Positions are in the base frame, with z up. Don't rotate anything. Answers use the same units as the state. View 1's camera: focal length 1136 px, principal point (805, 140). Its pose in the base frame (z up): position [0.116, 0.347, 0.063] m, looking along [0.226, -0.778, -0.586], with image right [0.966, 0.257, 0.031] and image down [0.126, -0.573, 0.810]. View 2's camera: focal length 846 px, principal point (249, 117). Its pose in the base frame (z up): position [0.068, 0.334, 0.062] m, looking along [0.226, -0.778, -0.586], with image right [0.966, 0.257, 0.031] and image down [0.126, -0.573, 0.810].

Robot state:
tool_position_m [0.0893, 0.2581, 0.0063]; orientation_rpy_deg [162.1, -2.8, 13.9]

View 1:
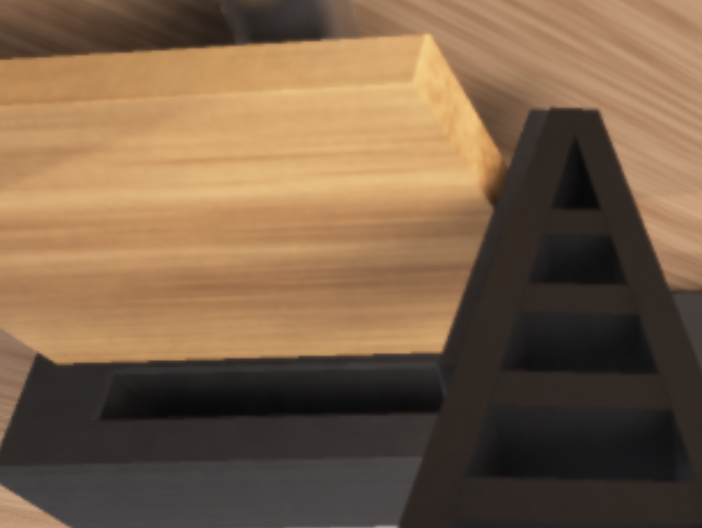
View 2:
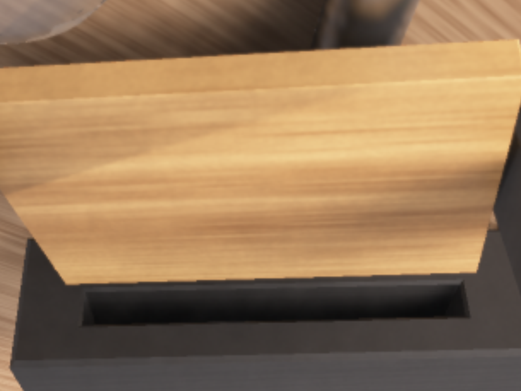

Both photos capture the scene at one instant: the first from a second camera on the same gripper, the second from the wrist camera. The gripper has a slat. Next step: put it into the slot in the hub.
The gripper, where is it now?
[0.0893, 0.2581, 0.0063]
